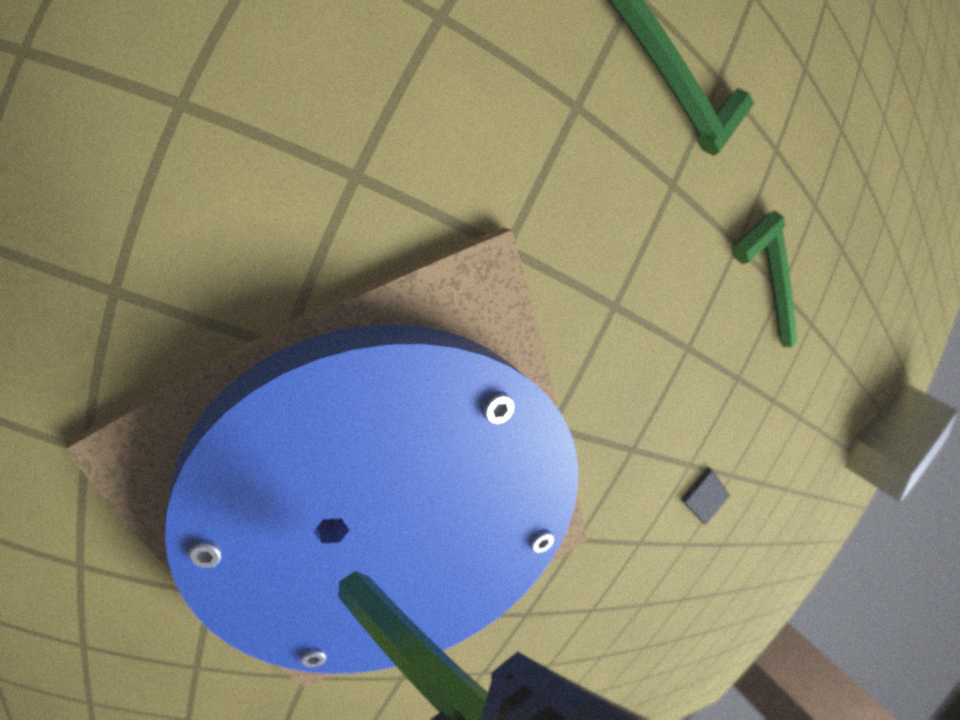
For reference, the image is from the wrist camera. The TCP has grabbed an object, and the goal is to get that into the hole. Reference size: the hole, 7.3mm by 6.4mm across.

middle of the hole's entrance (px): (331, 531)
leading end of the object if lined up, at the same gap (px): (344, 575)
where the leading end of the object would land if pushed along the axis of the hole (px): (338, 541)
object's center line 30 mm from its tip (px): (453, 692)
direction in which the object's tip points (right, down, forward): [-0.63, -0.19, 0.75]
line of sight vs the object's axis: 44°
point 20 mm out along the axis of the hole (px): (355, 608)

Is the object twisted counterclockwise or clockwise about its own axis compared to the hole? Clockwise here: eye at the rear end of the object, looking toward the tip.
counterclockwise

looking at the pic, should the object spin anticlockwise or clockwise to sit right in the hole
clockwise

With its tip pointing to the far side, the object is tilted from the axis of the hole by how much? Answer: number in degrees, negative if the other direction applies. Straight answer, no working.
7

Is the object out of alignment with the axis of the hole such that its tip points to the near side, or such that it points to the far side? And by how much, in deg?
far side, 7°

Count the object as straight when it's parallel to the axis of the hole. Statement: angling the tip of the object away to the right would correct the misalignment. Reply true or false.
true
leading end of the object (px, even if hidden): (352, 585)
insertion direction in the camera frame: [-0.41, -0.38, 0.83]

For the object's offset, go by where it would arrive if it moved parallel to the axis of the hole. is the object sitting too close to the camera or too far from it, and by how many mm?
too far from the camera, 3.1 mm
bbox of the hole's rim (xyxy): [314, 518, 348, 543]
